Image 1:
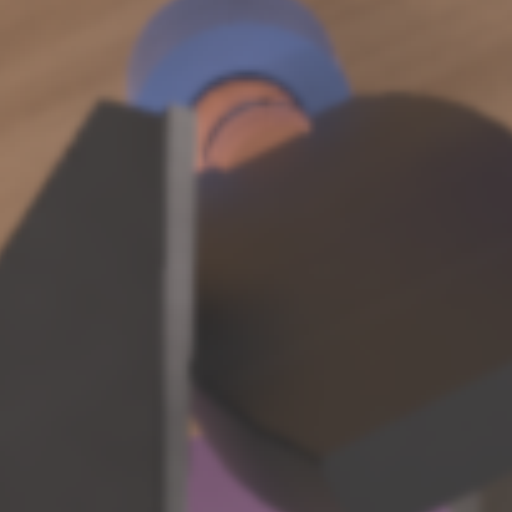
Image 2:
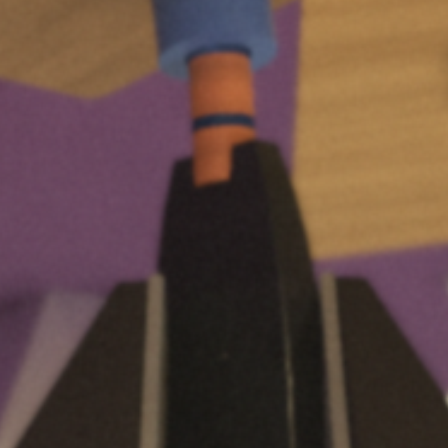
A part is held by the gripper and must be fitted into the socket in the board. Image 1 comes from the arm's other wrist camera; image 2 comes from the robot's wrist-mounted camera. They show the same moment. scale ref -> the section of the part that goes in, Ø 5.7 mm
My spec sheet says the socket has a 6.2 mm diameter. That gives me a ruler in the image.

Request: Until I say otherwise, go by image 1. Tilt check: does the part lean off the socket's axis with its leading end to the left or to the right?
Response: Left
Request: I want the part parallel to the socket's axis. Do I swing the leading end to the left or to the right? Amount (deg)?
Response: Right, 6°
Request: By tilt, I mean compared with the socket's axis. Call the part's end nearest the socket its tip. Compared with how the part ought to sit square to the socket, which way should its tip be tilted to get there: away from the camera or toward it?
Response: Toward it
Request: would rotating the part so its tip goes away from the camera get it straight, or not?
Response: no
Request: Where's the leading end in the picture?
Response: (245, 137)
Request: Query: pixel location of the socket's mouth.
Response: (245, 134)
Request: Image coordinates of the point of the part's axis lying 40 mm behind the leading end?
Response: (433, 372)
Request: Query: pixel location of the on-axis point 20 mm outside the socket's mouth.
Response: (278, 268)
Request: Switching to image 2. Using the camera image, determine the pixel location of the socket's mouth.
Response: (218, 57)
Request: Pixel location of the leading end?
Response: (218, 62)
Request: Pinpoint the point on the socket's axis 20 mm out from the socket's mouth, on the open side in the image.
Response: (246, 272)
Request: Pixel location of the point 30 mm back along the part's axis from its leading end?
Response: (240, 397)
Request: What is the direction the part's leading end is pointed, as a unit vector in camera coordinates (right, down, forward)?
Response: [-0.06, -0.99, 0.14]
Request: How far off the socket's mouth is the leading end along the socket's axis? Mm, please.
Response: 0 mm
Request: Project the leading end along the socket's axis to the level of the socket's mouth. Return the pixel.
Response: (218, 57)
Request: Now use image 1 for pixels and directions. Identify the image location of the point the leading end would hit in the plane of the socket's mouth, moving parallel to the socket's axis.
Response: (244, 135)
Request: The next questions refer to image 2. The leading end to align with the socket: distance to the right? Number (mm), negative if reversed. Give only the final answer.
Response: 0
